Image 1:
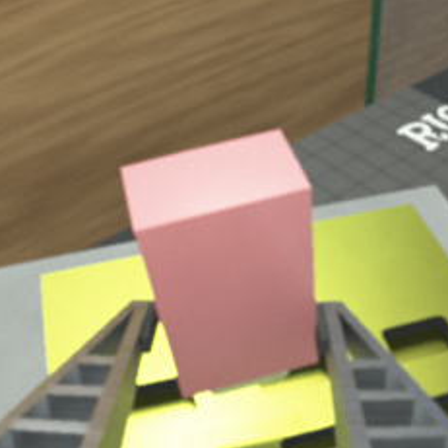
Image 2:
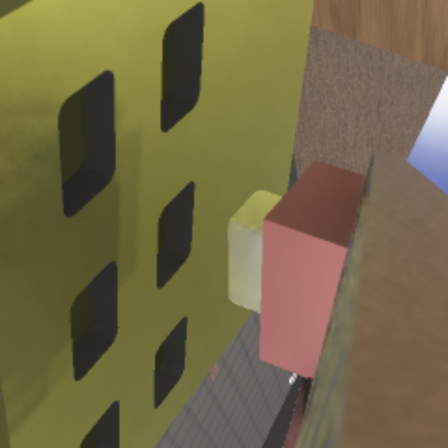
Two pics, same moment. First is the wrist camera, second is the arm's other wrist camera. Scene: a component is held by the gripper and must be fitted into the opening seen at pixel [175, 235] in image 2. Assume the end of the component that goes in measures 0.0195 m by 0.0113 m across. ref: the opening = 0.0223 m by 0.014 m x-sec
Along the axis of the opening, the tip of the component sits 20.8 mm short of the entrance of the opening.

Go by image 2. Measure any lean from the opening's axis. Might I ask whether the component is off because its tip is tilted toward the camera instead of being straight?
No
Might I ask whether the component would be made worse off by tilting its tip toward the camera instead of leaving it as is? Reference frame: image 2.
No
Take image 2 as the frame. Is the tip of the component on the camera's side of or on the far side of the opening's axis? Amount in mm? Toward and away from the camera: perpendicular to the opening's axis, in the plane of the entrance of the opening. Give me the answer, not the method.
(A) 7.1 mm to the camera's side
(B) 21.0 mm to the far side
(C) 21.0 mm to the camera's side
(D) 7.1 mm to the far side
C
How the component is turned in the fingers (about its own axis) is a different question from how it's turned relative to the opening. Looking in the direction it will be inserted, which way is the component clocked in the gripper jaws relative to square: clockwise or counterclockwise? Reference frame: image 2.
Counterclockwise
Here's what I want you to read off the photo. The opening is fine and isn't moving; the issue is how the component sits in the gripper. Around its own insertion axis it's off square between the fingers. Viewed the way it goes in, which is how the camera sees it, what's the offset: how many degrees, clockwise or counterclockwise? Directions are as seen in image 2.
16 degrees counterclockwise
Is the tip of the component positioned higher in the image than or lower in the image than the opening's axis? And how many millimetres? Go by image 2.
higher, 3.2 mm
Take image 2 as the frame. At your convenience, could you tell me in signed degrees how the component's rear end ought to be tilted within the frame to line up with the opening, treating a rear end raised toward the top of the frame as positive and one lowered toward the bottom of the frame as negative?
-2°
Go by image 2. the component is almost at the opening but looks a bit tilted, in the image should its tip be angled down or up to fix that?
its tip should be angled up.
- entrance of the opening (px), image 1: x=293, y=369
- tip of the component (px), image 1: x=244, y=370
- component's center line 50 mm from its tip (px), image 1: x=218, y=218
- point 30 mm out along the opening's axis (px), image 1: x=297, y=295
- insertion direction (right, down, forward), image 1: [0.03, 0.74, 0.67]
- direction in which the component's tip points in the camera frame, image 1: [0.10, 0.71, 0.70]
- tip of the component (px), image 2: x=243, y=245
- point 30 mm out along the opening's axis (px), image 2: x=307, y=290
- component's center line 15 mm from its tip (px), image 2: x=319, y=272
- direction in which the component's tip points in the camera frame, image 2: [-0.91, -0.30, 0.28]
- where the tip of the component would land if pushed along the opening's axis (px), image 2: x=142, y=204
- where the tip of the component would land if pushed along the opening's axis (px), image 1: x=246, y=418
